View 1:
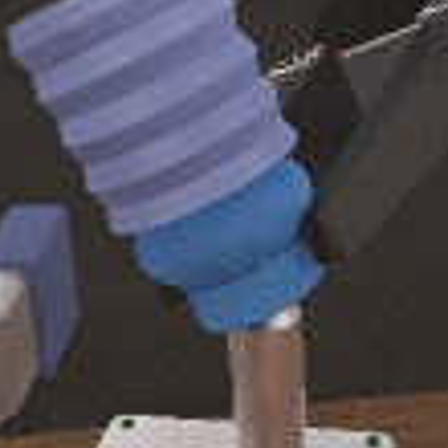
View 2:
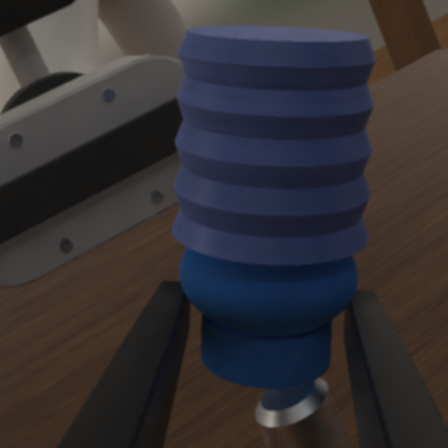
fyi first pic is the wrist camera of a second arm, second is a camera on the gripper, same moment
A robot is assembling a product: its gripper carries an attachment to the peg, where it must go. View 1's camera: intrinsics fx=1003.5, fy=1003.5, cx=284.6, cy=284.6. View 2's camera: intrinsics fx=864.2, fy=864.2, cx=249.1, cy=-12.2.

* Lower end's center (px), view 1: (263,295)
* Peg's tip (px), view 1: (263,304)
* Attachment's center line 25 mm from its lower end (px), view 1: (207,188)
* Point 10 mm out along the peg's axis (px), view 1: (260,262)
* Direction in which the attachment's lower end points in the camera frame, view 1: [0.43, 0.84, 0.32]
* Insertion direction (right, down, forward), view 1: [0.04, 0.89, 0.46]
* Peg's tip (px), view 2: (287,391)
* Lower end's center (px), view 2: (265,357)
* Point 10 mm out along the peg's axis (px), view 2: (269,347)
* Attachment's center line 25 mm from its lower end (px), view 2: (269,239)
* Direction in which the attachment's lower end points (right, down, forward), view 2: [-0.04, 1.00, 0.03]
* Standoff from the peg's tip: 6 mm
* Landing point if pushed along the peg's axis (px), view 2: (275,381)
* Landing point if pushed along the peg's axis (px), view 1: (264,319)
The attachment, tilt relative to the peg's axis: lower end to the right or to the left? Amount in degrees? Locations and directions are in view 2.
24° left
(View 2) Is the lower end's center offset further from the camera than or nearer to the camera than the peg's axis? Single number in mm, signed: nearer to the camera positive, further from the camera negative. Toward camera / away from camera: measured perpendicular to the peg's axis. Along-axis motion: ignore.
-6
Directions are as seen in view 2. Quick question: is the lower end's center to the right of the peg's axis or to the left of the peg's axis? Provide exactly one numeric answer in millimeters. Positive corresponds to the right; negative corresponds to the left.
-2
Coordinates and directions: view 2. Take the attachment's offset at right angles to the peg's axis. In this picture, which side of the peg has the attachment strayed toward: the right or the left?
It has strayed toward the left.
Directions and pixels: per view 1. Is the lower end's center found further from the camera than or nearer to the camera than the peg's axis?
Nearer
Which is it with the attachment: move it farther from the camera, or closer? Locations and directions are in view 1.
Move it farther from the camera, 6 mm.
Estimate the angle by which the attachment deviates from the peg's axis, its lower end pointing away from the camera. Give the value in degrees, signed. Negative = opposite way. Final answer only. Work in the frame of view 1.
-7
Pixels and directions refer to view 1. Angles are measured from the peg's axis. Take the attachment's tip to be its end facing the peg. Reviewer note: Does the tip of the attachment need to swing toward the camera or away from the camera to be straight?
The tip needs to swing 7° away from the camera.
